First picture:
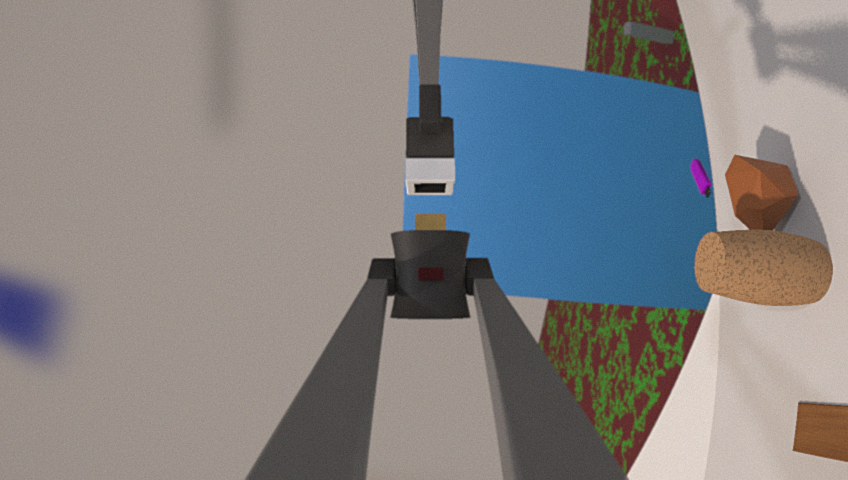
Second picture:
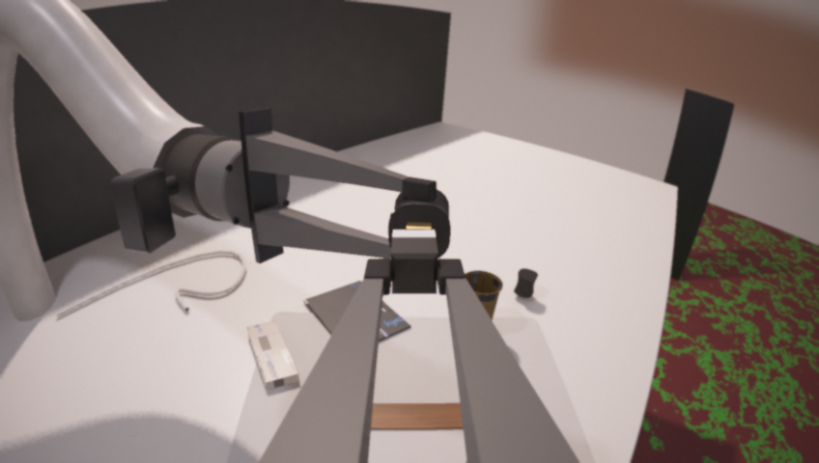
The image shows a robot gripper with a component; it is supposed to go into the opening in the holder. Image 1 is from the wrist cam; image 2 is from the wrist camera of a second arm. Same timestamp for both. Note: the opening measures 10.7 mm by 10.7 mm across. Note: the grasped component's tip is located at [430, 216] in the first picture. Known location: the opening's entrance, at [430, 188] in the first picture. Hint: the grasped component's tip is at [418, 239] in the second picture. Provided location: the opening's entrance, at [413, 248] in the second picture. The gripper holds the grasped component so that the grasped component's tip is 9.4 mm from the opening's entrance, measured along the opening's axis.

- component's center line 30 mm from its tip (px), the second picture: [421, 215]
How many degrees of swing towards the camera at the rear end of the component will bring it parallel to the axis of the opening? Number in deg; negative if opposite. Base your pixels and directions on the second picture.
0
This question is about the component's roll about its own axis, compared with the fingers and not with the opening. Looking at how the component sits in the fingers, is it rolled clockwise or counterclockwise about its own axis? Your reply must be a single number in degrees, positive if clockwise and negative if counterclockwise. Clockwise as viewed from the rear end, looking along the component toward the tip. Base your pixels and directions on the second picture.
0
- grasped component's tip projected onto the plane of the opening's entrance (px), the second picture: [419, 248]
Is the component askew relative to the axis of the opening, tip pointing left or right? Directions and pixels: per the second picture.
left
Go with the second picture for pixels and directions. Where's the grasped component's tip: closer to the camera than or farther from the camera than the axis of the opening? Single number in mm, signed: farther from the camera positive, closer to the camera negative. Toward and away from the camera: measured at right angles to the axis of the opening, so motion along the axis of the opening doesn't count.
0.1
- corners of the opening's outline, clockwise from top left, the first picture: [413, 183], [446, 183], [445, 192], [414, 192]
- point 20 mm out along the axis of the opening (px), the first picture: [430, 245]
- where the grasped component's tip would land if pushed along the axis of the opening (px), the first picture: [430, 190]
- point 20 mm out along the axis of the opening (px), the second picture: [413, 230]
